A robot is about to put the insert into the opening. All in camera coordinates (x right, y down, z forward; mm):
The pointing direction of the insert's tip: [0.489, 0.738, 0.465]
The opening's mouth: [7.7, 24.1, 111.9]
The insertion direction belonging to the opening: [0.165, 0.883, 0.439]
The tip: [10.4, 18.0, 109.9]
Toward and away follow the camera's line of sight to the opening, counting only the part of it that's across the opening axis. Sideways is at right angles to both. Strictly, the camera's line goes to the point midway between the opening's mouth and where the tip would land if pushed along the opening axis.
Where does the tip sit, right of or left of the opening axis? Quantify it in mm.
right, 3.7 mm
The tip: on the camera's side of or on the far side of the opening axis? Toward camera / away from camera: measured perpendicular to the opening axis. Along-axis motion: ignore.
far side
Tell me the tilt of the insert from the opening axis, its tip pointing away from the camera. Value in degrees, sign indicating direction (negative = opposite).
5
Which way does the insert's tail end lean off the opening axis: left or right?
left
